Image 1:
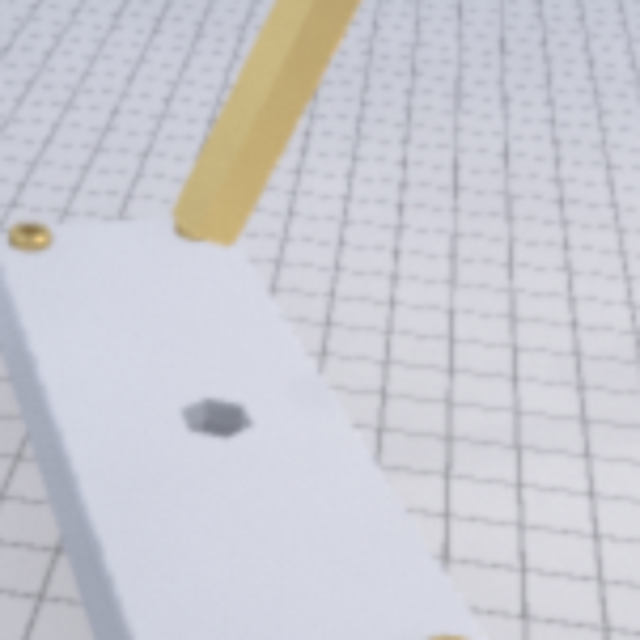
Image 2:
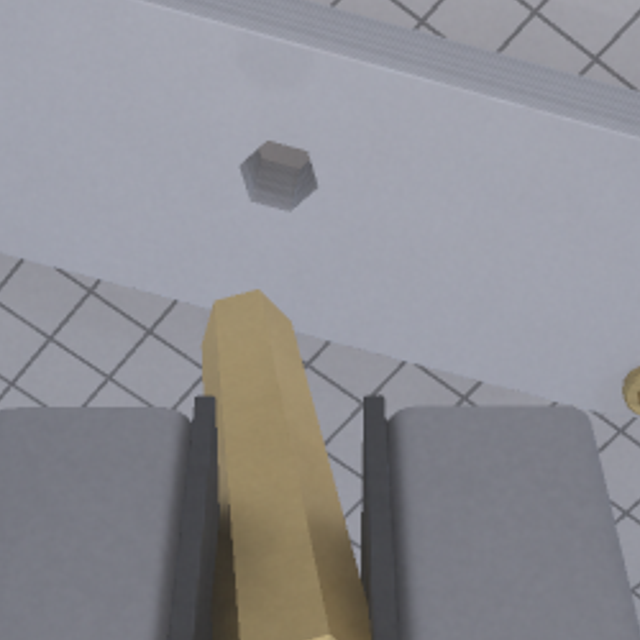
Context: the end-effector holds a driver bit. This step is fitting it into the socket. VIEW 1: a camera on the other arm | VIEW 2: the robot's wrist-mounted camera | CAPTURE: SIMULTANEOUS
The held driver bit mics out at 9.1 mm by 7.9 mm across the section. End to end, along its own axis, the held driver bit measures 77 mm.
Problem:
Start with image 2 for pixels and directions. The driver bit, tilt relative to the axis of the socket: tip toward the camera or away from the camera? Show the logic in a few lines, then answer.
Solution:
If it were straight, the driver bit would be seen about 34° from end-on
It's seen about 15° from end-on
Its rear end leans 34 - 15 = 19° toward the camera, so its tip points away from the camera
So: away
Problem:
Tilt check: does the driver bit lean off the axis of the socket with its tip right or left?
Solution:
left
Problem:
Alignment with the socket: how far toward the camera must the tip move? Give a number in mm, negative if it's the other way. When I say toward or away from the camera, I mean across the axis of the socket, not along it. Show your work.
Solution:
Image 2: tip at (246, 331), socket at (278, 176)
Image 1: tip at (204, 227), socket at (216, 417)
Let g be the gap along the axis, d the offset away from image 2's camera, and s the offset to the right in image 2
s ≈ 0.5 mm
In image 2 it looks 15.5 mm out along the axis: 0.47 g + 0.88 d = 15.5
In image 1 it looks 21.4 mm out along the axis: 0.85 g - 0.18 d - 0.5 s = 21.4
Solving: g = 26.2 mm, d = 3.6 mm
So: +3.6
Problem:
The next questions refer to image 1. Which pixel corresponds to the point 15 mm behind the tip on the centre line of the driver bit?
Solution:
(261, 114)
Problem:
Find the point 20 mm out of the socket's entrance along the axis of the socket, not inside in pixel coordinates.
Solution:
(228, 272)
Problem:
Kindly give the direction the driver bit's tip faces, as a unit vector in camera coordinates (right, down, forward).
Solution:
[-0.40, 0.78, 0.48]
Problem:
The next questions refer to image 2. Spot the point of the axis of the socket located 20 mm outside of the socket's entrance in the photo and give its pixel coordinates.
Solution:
(256, 266)
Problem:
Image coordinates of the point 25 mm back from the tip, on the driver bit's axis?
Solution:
(257, 408)
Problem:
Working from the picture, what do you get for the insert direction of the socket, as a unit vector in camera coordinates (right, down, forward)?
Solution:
[0.06, -0.38, 0.92]
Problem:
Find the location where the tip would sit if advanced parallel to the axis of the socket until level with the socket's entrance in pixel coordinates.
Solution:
(276, 204)
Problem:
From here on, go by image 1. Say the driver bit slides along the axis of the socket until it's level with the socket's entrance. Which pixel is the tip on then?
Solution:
(189, 422)
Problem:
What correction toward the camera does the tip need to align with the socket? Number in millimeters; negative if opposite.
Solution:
-1.7
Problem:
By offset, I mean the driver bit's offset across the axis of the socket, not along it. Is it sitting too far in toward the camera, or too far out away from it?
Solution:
Too far in toward the camera
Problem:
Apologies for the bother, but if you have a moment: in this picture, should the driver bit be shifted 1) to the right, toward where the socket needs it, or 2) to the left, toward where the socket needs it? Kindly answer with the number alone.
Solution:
1
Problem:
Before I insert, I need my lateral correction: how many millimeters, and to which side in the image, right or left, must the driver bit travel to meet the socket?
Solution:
3.2 mm, right
